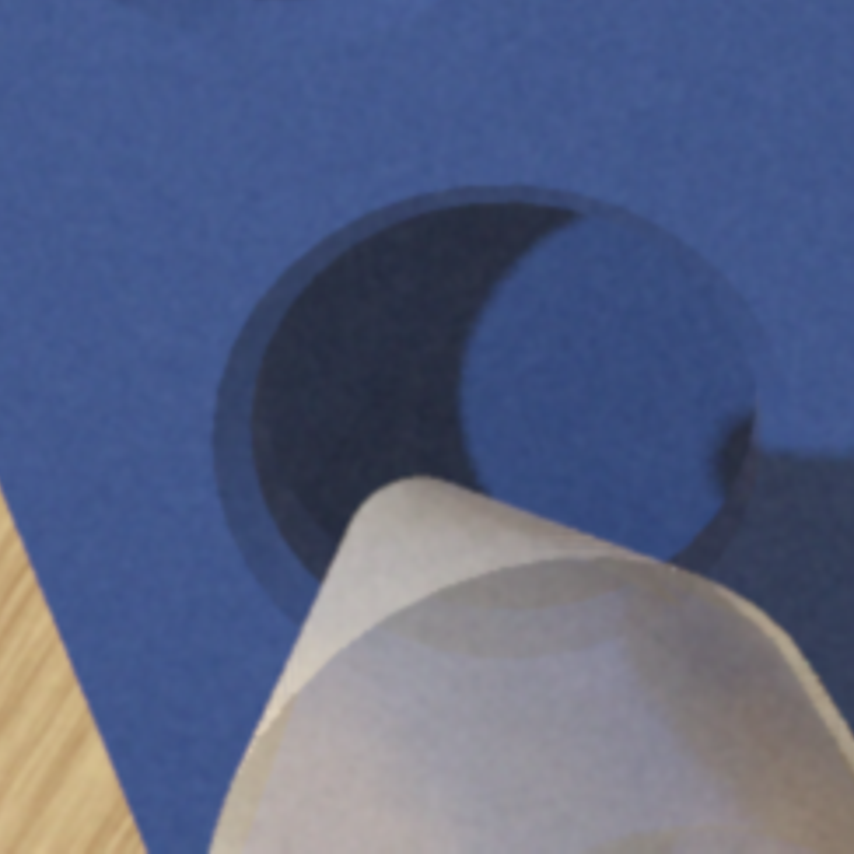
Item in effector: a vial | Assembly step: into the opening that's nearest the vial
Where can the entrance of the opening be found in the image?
[504, 454]

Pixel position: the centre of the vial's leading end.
[412, 538]

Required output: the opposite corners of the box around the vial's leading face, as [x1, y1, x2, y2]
[346, 478, 477, 597]

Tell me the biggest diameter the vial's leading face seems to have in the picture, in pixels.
136 px

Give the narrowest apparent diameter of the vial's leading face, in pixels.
113 px

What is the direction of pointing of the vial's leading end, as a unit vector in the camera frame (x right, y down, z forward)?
[-0.29, -0.26, 0.92]

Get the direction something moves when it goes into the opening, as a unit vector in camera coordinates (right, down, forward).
[0.00, -0.28, 0.96]

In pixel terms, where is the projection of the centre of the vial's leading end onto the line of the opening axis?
[492, 593]

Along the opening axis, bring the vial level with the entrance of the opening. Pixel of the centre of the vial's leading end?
[433, 403]

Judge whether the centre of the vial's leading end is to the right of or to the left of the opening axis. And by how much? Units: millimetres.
left, 5 mm

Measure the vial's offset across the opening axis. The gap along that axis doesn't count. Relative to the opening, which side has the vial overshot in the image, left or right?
Left

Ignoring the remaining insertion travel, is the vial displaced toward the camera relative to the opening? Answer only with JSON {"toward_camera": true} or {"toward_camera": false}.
{"toward_camera": true}

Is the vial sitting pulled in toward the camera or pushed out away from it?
Pulled in toward the camera, 3 mm.

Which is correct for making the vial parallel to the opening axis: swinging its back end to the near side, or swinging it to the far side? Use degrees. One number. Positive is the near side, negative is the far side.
-2

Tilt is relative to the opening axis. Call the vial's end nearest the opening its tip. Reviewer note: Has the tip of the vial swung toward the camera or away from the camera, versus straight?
The tip has swung 2° away from the camera.

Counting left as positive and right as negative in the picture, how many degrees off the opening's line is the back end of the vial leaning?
-17°

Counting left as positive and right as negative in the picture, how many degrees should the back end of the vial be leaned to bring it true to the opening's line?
17°
